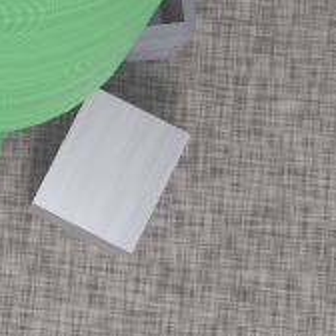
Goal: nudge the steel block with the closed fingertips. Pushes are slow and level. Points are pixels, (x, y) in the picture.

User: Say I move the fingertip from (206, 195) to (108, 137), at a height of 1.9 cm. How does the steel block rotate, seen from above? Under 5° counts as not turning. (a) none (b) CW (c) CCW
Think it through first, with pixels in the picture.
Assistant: In the picture, it goes mostly left.
The center of mass is at (105, 174). Projected to the push's height, it's at (108, 171).
The push's line passes above the center of mass.
Pushing left, above the center of mass, turns it counterclockwise.
Answer: c
